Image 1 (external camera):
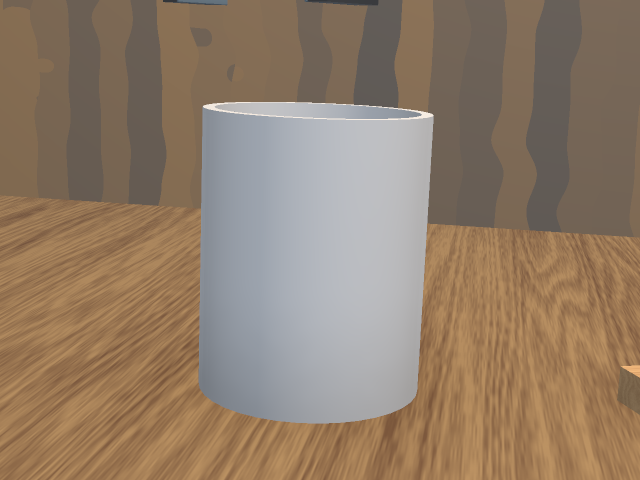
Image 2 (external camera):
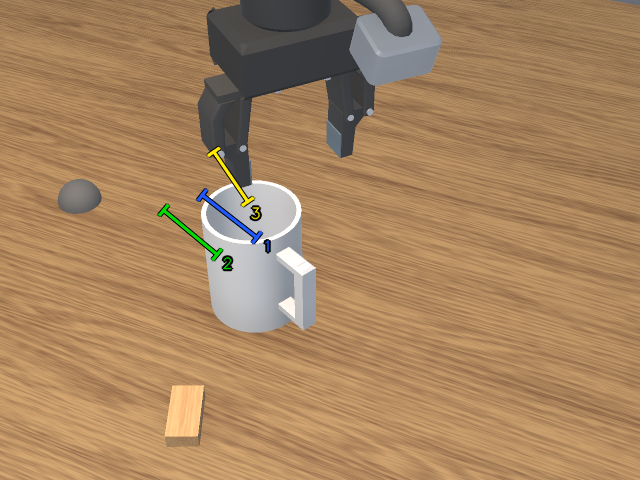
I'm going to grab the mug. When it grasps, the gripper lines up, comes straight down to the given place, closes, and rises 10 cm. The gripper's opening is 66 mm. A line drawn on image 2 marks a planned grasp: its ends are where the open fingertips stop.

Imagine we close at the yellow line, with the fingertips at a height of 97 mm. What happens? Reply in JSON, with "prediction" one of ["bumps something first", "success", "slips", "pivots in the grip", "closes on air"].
{"prediction": "closes on air"}

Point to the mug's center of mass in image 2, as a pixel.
[260, 266]
